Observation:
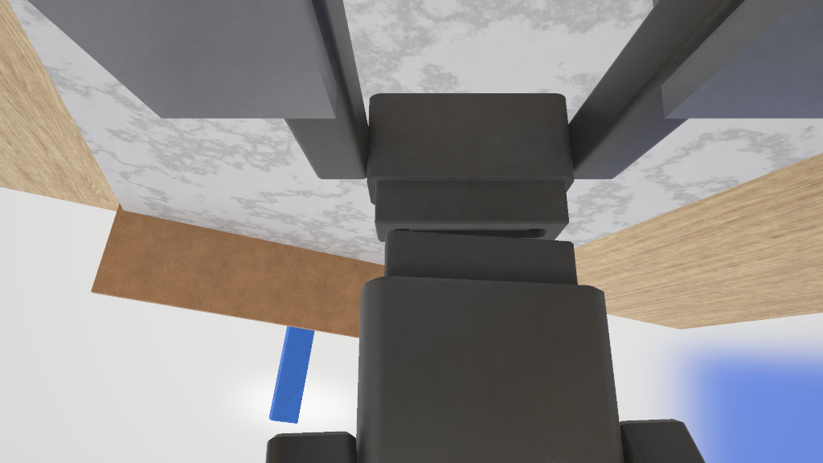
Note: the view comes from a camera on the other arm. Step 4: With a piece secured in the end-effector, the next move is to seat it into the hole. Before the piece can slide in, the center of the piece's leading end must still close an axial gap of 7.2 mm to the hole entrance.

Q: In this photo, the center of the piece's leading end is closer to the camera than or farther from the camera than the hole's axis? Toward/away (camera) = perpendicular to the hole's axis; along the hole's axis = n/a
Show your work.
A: Leading end at (480, 240), hole at (469, 233)
Gap along the axis ≈ 7.2 mm
Pushed straight in, it lands at (478, 192)
Its miss has a component of 40.3 px closer to the camera
Scale that way ≈ 2.19 px/mm
Offset = 40.3 / 2.19 = 18.4 mm
=> closer
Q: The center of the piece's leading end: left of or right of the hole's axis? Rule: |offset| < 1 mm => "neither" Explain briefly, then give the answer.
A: Leading end at (480, 240), hole at (469, 233)
Gap along the axis ≈ 7.2 mm
Pushed straight in, it lands at (478, 192)
Its miss has a component of 10.8 px right
Scale that way ≈ 6.33 px/mm
Offset = 10.8 / 6.33 = 1.7 mm
=> right
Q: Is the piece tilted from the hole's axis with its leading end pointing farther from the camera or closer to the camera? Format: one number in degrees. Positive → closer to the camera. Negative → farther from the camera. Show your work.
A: If it were straight, the piece would be seen about 72° from end-on
It's seen about 72° from end-on
Its back end leans 72 - 72 = 0°
=> 0
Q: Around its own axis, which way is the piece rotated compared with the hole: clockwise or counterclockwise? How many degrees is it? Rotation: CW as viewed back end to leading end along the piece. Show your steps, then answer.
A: Across its leading end, its midline runs from (386, 234) to (569, 245)
Matched to the hole, that would run from (385, 240) to (576, 240)
So it's rolled about 11° clockwise
=> clockwise, 11°
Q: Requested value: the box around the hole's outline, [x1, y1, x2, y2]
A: [392, 228, 545, 237]
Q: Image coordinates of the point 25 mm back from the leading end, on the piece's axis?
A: (489, 433)
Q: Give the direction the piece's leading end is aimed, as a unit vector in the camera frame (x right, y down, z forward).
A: [0.00, -0.95, 0.32]
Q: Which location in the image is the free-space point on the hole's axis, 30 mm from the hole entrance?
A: (475, 414)
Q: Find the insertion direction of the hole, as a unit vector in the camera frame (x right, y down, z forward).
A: [0.00, -0.95, 0.32]
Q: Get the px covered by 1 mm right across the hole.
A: 5.7
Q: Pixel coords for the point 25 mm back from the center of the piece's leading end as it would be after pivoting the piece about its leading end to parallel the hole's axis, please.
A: (489, 433)
